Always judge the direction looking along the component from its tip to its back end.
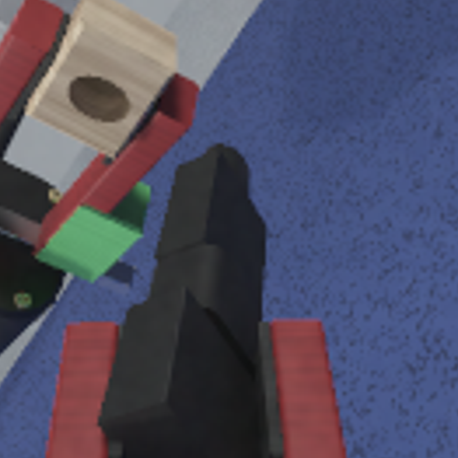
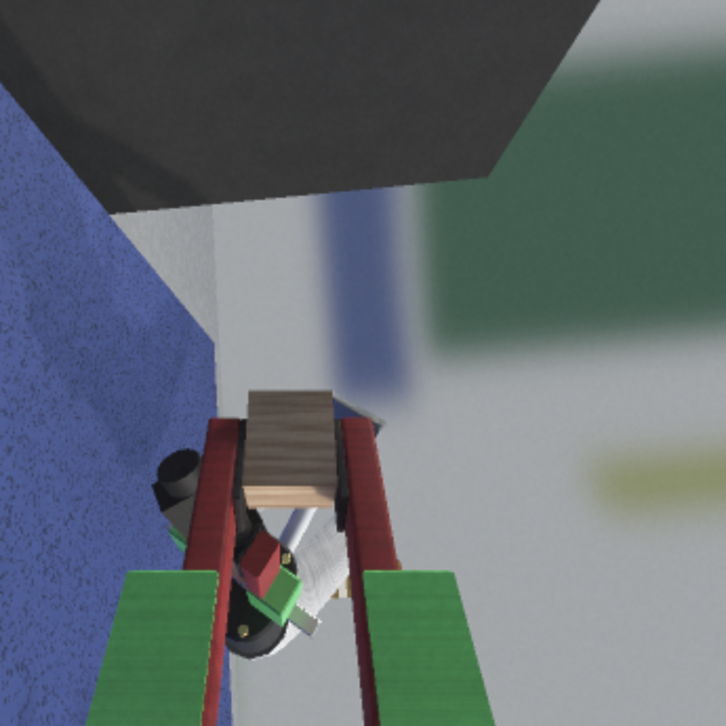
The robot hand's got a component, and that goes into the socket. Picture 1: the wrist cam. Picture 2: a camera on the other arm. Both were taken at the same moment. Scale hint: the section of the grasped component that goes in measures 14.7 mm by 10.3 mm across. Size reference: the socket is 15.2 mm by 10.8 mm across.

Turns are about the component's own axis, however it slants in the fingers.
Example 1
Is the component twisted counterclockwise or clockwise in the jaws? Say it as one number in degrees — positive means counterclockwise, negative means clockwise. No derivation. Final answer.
-29
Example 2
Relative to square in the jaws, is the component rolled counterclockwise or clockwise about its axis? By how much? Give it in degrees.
Clockwise, 29 degrees
